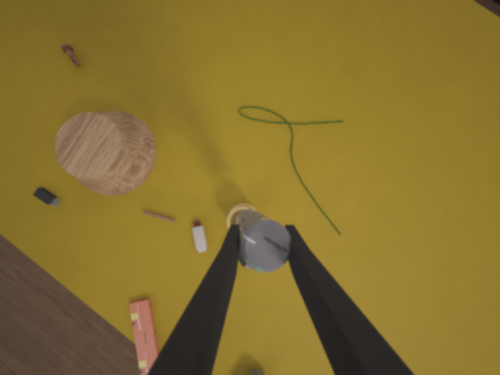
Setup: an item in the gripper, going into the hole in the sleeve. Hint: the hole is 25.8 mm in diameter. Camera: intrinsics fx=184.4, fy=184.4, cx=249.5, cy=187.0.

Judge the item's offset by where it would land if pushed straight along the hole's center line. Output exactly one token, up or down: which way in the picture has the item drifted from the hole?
up
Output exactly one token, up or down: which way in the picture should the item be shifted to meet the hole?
down
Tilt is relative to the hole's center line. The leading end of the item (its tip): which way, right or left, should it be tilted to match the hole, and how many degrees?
Right, 7°
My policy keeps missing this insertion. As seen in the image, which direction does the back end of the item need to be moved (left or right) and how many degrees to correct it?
Left, 7 degrees
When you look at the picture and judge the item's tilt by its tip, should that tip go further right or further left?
The tip should go further right.
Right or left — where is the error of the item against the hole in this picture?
Right
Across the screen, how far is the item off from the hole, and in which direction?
7.9 mm to the right
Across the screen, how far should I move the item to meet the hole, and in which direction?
7.9 mm to the left
